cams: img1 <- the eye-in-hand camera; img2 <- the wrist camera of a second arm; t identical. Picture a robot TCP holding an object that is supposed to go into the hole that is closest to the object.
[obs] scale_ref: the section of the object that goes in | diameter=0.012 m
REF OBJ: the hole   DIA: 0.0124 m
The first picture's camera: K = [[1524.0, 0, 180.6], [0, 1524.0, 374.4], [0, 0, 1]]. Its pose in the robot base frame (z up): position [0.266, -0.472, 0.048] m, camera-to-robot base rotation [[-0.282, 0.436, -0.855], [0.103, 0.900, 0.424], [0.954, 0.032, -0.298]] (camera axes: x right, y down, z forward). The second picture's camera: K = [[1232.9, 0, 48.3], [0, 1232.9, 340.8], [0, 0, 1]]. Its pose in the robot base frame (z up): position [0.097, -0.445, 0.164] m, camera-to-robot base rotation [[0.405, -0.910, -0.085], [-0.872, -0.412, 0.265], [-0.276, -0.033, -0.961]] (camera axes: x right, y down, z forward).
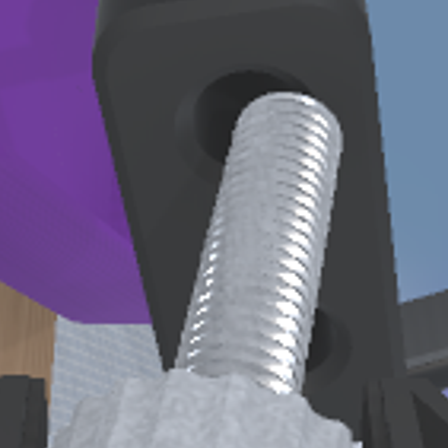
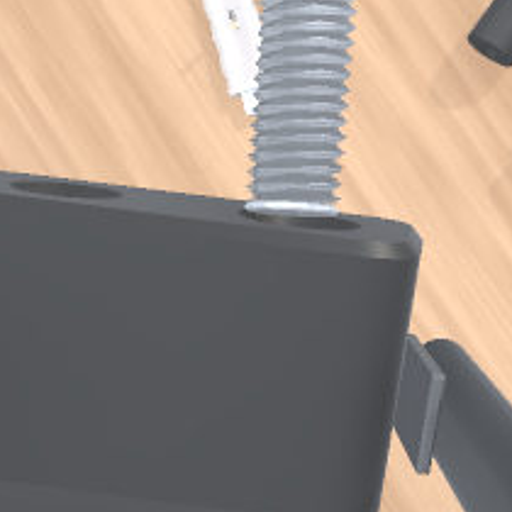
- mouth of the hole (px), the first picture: (248, 129)
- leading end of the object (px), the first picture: (288, 134)
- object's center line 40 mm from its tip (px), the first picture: (232, 403)
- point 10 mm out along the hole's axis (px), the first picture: (249, 180)
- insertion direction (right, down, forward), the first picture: [0.02, -0.65, 0.76]
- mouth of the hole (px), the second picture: (298, 219)
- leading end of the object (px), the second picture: (291, 213)
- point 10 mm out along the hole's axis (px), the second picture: (309, 140)
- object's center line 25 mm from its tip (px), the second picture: (307, 10)
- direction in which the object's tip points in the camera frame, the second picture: [-0.07, 1.00, 0.05]
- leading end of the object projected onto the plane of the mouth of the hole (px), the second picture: (290, 222)
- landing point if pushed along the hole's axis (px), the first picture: (288, 128)
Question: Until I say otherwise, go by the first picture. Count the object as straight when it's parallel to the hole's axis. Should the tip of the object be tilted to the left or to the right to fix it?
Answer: The tip should be tilted to the left.
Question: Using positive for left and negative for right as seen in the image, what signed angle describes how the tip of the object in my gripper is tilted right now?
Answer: -10°
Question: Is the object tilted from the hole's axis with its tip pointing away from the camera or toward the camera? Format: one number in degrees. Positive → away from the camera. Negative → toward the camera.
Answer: -5
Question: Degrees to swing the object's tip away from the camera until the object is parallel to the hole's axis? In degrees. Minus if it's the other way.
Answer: +5
